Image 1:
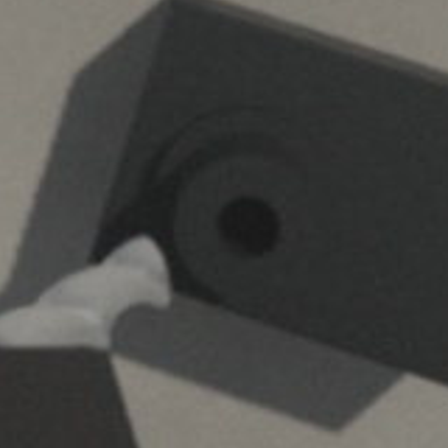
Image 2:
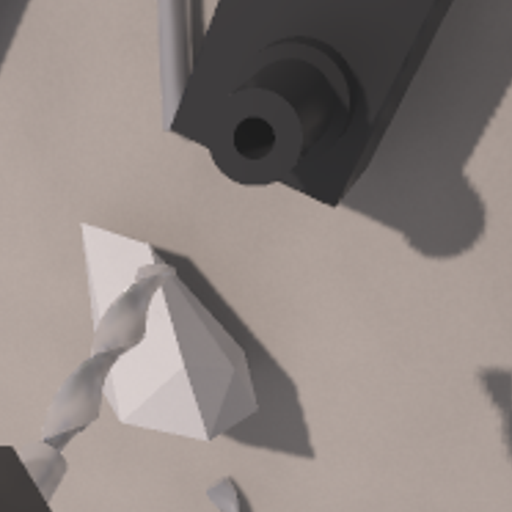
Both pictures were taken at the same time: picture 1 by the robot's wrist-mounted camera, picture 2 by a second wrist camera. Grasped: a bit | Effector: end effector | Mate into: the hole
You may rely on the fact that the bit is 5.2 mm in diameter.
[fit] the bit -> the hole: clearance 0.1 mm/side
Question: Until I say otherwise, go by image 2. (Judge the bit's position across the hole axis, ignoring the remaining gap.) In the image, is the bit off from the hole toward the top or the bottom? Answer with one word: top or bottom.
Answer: bottom
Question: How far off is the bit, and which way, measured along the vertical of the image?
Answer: 7.5 mm toward the bottom
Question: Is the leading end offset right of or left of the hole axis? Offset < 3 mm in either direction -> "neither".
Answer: neither
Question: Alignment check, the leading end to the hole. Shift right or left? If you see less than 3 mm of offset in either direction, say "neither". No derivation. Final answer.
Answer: neither
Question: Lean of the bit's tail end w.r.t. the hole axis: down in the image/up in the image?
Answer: Down
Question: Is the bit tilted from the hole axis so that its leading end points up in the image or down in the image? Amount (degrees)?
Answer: Up, 16.1°
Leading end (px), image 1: (151, 271)
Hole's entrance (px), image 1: (247, 227)
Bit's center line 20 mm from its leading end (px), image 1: (54, 331)
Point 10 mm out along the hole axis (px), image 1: (250, 250)
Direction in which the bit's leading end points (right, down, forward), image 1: [0.44, -0.03, 0.90]
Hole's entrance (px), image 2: (253, 138)
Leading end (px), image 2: (156, 271)
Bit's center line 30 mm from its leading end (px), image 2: (50, 449)
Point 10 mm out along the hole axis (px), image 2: (228, 162)
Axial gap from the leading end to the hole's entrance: 28.4 mm
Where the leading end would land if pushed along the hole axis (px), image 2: (234, 193)
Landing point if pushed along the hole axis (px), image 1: (160, 205)
